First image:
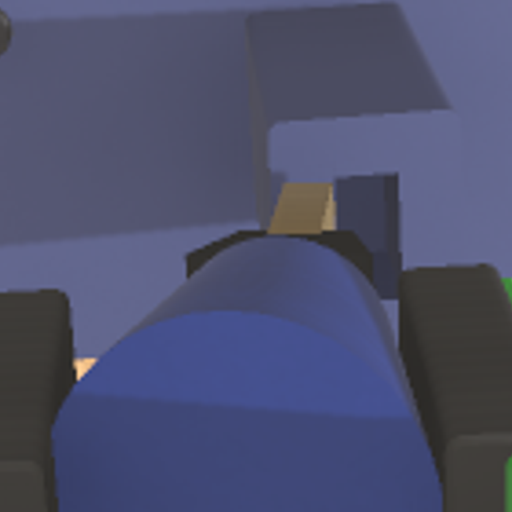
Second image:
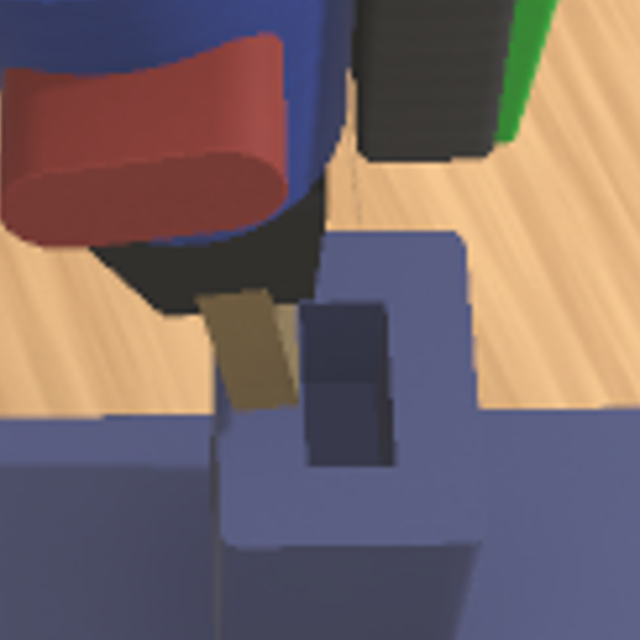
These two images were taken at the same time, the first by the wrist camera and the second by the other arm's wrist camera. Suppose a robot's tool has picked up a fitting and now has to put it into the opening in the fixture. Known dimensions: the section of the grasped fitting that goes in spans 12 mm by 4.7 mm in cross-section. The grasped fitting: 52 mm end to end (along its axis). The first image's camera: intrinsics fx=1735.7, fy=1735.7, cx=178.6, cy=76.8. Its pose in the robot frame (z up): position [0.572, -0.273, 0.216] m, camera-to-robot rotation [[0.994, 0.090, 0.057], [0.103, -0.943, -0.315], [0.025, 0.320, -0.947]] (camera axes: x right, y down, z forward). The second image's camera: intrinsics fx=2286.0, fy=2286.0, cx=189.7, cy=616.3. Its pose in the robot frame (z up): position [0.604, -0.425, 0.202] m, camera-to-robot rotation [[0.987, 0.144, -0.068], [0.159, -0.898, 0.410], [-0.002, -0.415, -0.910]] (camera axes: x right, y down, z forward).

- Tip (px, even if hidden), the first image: [311, 238]
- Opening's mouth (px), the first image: [368, 239]
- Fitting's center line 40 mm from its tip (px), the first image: [261, 431]
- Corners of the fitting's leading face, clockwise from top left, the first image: [286, 183], [332, 183], [336, 293], [291, 292]
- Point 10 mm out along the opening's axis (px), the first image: [382, 282]
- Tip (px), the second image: [266, 341]
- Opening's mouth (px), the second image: [347, 383]
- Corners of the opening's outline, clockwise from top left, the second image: [299, 303], [386, 302], [396, 466], [306, 468]
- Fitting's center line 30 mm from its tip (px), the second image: [184, 60]
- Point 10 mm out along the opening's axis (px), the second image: [355, 308]
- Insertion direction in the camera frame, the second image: [0.00, 0.42, 0.91]
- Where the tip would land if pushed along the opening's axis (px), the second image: [264, 362]
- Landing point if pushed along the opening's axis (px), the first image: [308, 226]
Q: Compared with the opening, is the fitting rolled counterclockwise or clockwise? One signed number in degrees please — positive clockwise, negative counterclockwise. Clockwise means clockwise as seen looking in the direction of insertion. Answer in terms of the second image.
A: 0
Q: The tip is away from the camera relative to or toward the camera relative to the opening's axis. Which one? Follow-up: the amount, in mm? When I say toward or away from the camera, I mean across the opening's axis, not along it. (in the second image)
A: Away, 1.2 mm
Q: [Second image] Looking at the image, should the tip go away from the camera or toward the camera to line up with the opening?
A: Toward
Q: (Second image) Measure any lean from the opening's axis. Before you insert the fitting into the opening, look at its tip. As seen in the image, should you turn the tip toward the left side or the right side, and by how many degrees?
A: The left side, 11 degrees
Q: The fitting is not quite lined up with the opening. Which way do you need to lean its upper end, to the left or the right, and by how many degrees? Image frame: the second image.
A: To the right, 11°
